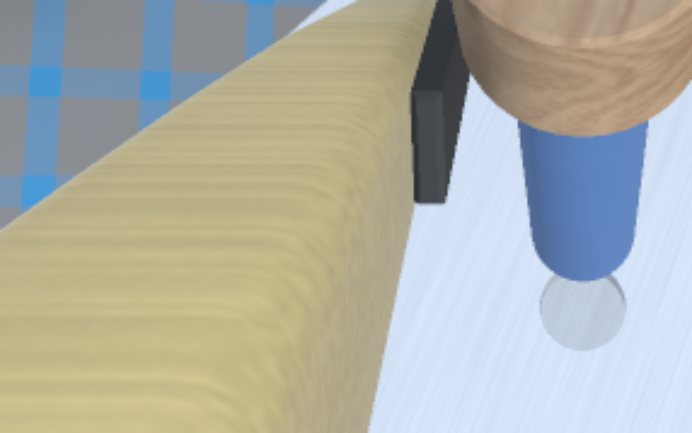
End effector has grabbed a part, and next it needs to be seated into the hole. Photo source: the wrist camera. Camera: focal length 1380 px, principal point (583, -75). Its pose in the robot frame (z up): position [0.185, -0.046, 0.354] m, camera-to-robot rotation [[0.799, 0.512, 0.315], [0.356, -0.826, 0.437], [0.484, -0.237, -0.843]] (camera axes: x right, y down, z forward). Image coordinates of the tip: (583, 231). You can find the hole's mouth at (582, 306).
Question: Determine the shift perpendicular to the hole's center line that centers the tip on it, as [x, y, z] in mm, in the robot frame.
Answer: [-0.6, 1.6, -0.3]
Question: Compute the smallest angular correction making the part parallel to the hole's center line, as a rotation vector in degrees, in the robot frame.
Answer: [0, 0, 0]
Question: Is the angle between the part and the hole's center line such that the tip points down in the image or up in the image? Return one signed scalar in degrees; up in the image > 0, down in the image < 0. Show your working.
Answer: Tip at (583, 231)
50 mm back along its center line: (583, 85)
If it were straight, that would be at (583, 85)
The difference has a component of 0.0 px up in the image
At about 10.08 px/mm, that's 0.0 / 10.08 = 0.0 mm
Its tail end leans asin(0.0 / 50) = 0° that way
Answer: 0
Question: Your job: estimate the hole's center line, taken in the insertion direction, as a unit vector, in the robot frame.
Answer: [0.52, 0.00, -0.86]
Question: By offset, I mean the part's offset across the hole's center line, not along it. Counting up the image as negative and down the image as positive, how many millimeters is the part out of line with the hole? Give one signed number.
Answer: +1.7 mm
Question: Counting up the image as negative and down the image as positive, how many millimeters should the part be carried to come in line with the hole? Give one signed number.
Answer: -1.7 mm
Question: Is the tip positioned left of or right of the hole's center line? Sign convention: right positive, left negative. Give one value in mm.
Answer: +0.1
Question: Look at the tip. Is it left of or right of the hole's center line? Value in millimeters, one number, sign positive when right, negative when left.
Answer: +0.1
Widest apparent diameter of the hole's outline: 87 px
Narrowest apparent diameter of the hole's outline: 86 px
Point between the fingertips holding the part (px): (583, 29)
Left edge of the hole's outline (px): (539, 306)
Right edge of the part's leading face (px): (628, 231)
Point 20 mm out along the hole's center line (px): (582, 275)
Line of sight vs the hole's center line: 12 deg
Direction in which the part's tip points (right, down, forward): [0.00, 0.47, 0.88]
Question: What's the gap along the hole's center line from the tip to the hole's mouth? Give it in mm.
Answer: Can't tell exactly from nearly end-on: about 44 to 68 mm. A look from the side would settle it.
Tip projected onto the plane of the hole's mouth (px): (583, 317)
